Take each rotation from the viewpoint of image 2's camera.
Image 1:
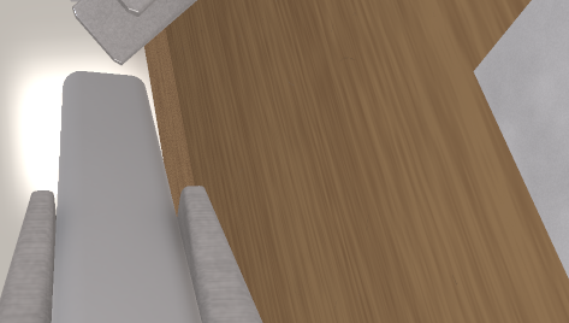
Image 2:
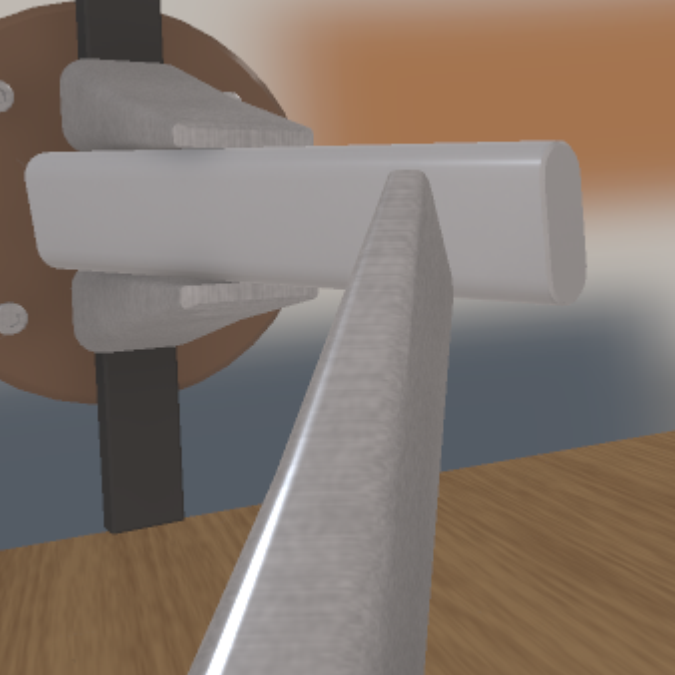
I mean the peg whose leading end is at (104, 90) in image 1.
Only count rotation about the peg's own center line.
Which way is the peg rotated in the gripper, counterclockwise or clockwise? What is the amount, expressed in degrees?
6.9° counterclockwise
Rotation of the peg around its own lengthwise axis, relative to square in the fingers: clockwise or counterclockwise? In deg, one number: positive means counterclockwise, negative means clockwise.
+6.9
